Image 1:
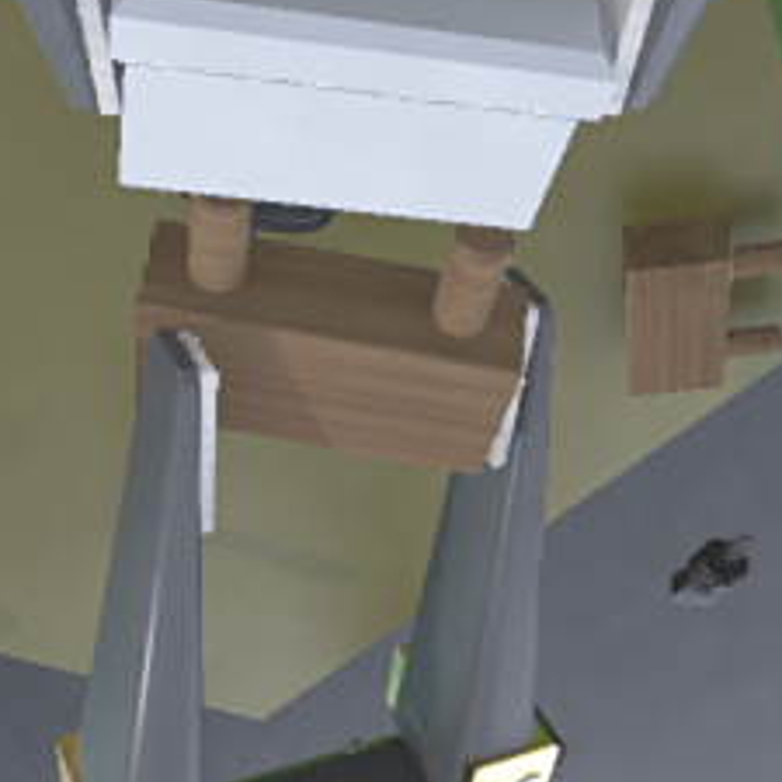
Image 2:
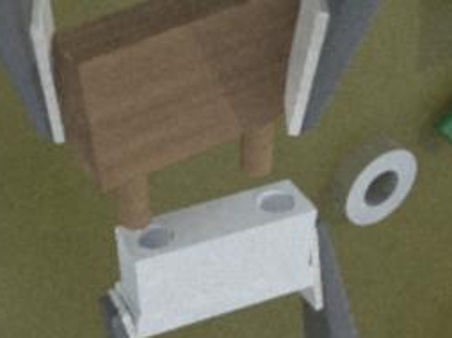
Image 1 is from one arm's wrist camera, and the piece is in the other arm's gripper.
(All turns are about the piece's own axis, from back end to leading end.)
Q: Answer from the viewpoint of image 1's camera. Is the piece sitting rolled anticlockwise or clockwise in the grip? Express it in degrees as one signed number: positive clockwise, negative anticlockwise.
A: 28
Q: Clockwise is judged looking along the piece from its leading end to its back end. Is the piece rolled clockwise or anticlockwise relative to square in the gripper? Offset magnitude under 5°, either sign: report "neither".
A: clockwise
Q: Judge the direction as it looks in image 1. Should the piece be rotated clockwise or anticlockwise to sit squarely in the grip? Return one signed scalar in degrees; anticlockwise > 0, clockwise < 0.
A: 28
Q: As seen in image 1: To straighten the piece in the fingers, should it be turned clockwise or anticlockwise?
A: anticlockwise
